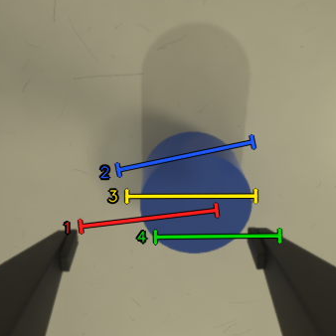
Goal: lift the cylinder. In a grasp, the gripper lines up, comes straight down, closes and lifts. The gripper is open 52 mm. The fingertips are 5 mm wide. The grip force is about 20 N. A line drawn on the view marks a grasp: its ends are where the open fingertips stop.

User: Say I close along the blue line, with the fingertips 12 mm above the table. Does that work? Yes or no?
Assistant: No
